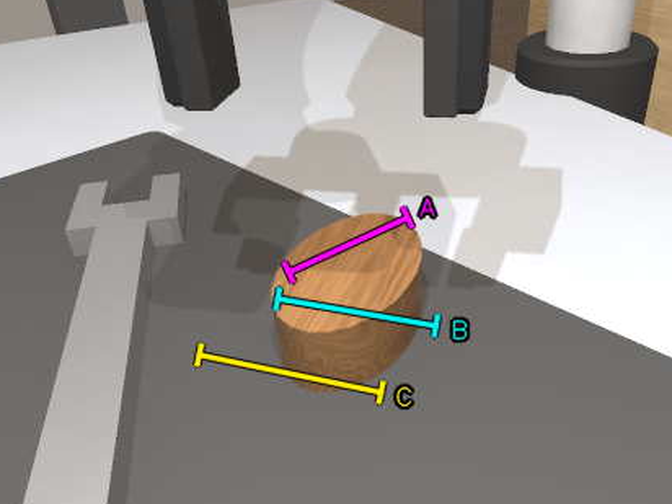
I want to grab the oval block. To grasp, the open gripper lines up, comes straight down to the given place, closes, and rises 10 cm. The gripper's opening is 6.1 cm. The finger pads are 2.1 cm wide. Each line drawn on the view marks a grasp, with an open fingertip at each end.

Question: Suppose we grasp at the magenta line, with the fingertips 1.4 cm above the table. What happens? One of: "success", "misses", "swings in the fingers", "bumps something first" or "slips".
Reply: bumps something first
